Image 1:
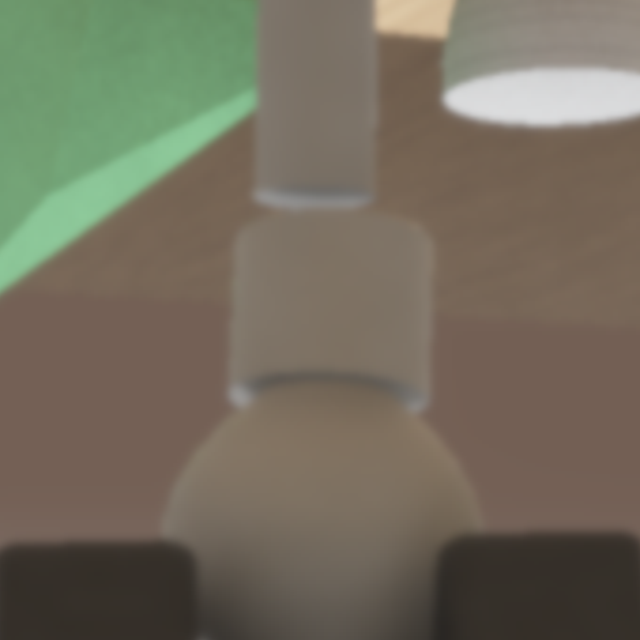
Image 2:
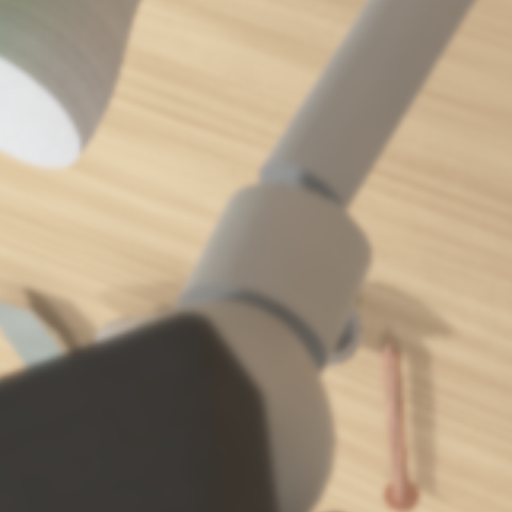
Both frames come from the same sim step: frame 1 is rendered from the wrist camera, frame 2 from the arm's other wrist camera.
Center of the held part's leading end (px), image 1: (334, 238)
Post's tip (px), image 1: (314, 197)
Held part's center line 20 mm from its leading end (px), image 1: (321, 583)
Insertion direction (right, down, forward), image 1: [0.01, -1.00, 0.07]
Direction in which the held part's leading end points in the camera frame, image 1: [0.05, -0.97, 0.22]
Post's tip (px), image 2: (300, 194)
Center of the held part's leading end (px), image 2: (299, 232)
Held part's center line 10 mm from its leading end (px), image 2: (247, 342)
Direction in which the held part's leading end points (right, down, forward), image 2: [0.42, -0.78, 0.45]
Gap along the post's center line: 3 mm
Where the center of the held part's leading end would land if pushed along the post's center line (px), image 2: (315, 205)
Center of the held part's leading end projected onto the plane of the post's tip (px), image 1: (334, 194)

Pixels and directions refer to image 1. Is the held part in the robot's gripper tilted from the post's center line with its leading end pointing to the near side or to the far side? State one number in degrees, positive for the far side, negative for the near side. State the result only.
9

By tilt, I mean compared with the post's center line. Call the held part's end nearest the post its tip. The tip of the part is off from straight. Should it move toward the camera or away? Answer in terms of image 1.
toward

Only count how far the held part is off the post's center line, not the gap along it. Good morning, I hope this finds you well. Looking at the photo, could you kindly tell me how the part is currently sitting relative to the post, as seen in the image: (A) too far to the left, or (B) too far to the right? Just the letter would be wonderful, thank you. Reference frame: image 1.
B

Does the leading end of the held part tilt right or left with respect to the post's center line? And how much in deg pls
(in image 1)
Right, 2 deg

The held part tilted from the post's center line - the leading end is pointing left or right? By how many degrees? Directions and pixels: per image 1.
Right, 2 deg
